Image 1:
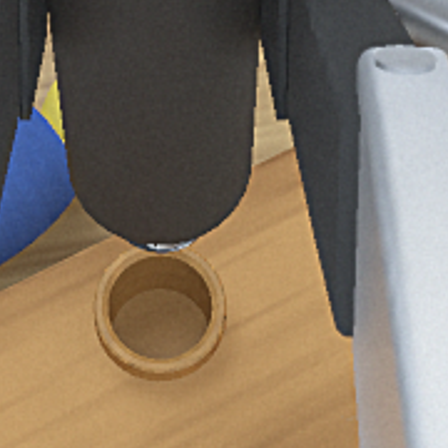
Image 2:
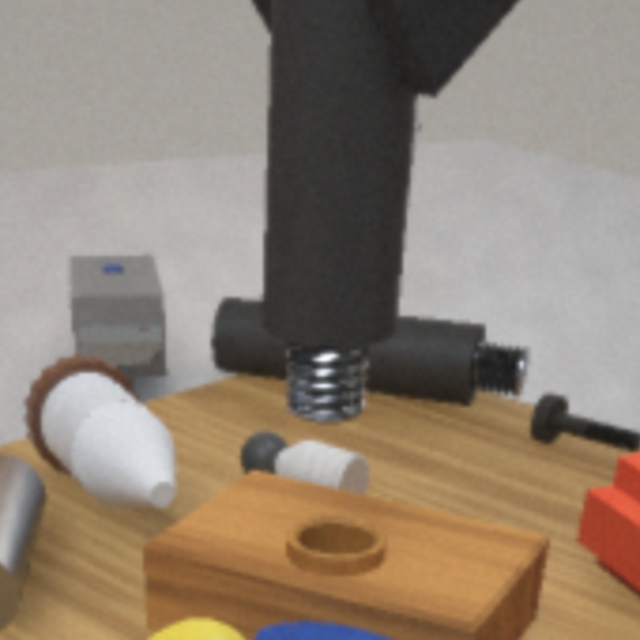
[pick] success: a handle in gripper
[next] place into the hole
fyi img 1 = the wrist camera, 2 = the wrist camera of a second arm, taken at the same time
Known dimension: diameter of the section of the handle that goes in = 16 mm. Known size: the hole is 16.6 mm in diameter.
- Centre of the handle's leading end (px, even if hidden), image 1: [161, 203]
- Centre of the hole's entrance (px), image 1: [160, 304]
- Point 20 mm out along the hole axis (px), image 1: [159, 255]
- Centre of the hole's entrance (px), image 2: [336, 535]
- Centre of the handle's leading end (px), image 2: [324, 409]
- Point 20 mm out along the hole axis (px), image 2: [342, 442]
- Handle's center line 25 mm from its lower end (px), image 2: [332, 272]
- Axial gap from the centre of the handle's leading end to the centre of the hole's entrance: 27.3 mm
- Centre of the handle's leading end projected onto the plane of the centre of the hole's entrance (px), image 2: [317, 540]
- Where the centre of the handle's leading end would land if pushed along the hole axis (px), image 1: [161, 274]
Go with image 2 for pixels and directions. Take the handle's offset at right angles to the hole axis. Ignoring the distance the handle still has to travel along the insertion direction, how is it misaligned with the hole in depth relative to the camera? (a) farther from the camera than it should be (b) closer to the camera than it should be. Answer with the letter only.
b
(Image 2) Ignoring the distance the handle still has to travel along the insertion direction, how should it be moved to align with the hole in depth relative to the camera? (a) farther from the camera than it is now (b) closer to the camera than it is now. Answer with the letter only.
a
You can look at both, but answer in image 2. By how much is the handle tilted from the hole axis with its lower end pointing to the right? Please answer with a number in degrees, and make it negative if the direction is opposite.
0
